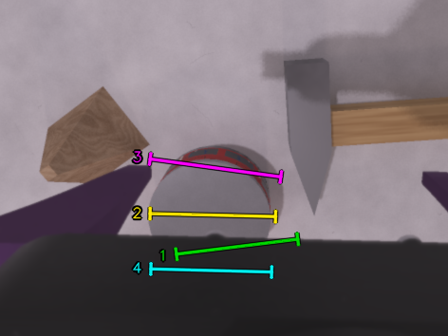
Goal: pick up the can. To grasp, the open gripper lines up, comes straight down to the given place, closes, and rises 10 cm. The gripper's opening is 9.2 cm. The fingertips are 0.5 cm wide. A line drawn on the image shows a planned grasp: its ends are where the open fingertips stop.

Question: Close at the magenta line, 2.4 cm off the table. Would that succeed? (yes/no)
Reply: no
